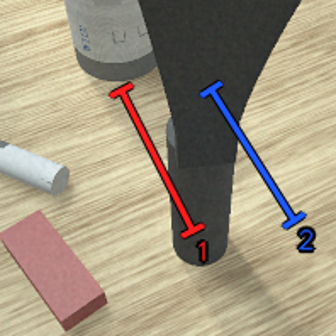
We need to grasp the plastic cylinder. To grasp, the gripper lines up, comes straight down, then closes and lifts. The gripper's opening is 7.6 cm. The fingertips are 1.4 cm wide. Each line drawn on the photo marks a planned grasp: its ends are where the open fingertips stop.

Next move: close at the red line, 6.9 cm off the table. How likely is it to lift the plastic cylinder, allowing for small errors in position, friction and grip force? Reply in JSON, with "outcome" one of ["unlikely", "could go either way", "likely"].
{"outcome": "unlikely"}
